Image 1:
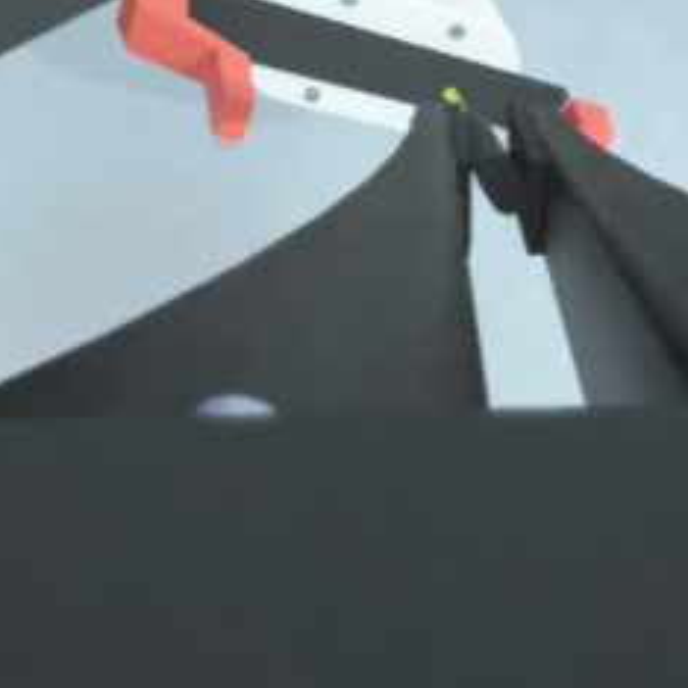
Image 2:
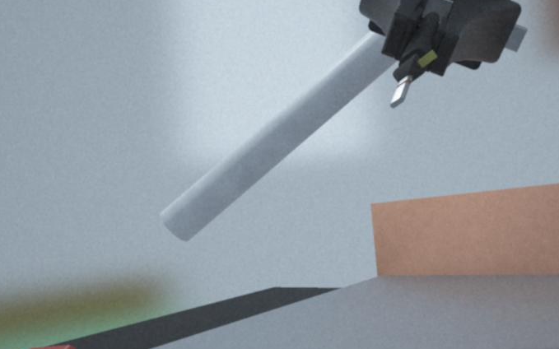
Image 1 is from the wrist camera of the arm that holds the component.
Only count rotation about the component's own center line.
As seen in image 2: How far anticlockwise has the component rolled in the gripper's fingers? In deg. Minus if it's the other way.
-32
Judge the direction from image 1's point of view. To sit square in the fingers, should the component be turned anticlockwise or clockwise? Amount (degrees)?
clockwise, 32°
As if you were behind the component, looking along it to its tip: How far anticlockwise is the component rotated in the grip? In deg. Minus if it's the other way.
32
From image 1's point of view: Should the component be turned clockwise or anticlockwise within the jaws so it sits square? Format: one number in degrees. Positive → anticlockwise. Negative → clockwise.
-32
